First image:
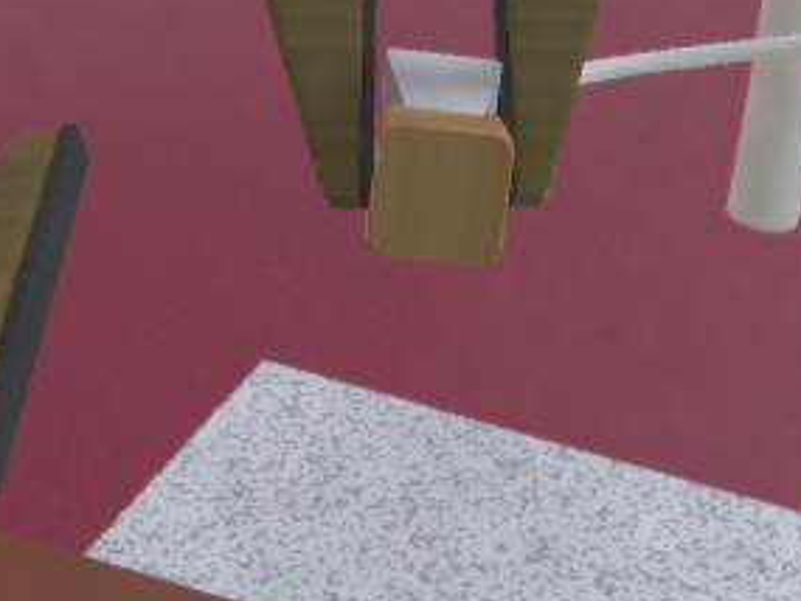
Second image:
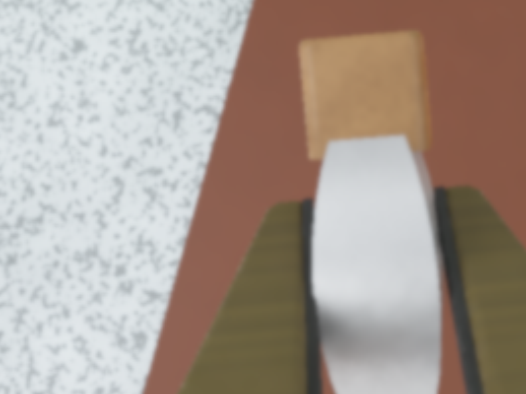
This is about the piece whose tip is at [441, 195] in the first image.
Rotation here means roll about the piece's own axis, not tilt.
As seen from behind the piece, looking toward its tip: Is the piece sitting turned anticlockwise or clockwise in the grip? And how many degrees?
anticlockwise, 6°
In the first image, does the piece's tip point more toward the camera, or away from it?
toward
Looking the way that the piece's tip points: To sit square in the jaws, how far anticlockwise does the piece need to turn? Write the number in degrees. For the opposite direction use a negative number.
-6
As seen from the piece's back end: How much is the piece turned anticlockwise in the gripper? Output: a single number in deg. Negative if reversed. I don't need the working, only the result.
6
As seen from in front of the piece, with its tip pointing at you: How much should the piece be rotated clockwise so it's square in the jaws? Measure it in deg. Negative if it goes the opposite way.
-6
